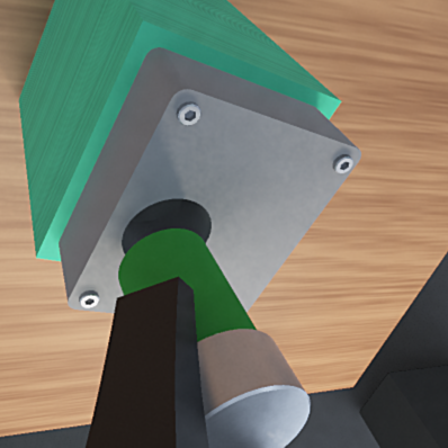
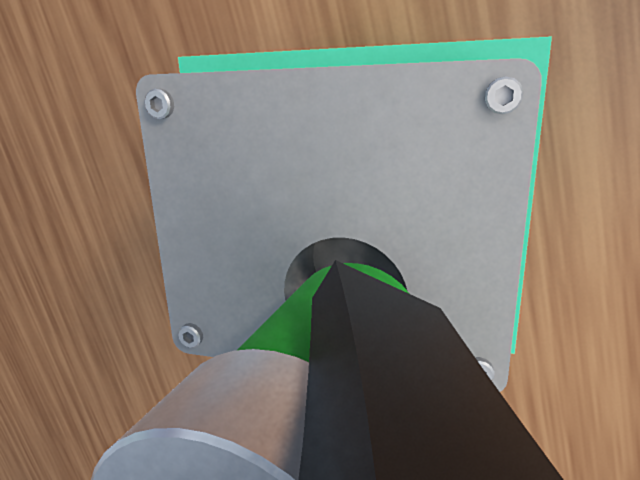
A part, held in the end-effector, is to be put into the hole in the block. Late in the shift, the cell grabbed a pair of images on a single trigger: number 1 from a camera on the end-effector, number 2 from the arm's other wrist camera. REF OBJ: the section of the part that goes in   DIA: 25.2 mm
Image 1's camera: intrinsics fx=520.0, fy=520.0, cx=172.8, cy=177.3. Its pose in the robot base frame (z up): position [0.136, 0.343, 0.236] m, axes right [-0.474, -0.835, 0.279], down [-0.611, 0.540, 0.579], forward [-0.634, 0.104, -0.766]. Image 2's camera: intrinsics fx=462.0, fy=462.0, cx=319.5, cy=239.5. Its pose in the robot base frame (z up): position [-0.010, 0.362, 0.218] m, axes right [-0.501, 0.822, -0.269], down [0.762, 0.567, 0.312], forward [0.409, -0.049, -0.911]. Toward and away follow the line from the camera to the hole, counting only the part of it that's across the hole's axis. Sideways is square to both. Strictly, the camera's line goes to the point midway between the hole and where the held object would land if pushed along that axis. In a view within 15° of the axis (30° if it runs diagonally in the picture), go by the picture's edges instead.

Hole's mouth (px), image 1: (167, 235)
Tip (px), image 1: (163, 265)
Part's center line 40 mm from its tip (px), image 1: (225, 395)
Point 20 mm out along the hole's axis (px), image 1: (189, 289)
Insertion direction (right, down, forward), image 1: [-0.28, -0.58, 0.77]
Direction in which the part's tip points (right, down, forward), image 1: [-0.33, -0.54, 0.77]
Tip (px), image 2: (355, 327)
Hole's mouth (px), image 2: (344, 298)
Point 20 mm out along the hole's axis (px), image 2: (317, 350)
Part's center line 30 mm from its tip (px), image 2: (295, 431)
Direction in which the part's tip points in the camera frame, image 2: [0.32, -0.27, 0.91]
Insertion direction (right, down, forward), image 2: [0.27, -0.31, 0.91]
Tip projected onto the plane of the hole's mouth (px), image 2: (363, 307)
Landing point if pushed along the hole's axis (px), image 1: (156, 245)
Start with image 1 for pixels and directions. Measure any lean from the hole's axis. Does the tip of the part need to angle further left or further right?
Further right
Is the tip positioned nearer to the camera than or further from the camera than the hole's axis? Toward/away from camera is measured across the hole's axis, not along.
Further
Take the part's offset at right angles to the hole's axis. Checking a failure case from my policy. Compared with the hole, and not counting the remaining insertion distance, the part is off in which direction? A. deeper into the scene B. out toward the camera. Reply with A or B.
A
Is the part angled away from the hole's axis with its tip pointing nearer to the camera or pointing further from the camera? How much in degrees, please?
Further, 1°
